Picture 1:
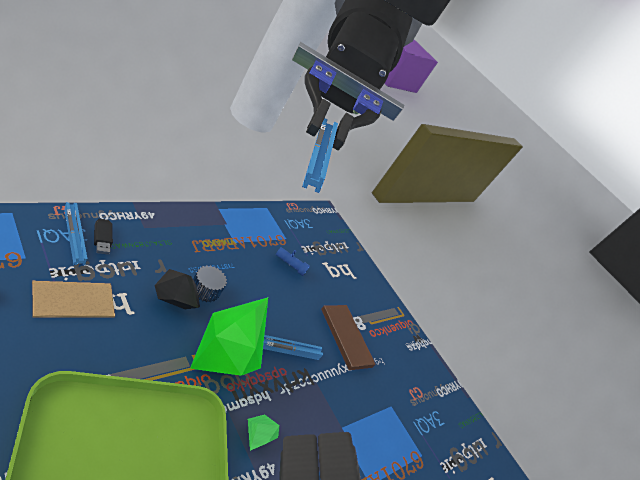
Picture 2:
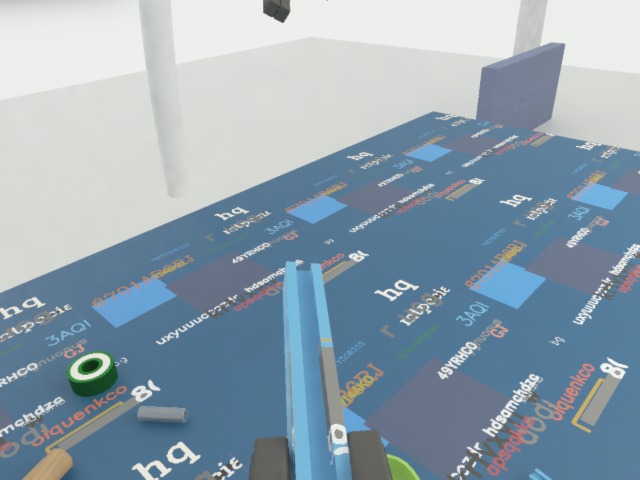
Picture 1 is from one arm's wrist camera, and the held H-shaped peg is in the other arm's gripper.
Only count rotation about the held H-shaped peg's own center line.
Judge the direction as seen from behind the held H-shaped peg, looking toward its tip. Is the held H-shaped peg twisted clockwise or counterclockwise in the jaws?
Clockwise
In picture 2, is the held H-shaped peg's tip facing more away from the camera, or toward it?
Away
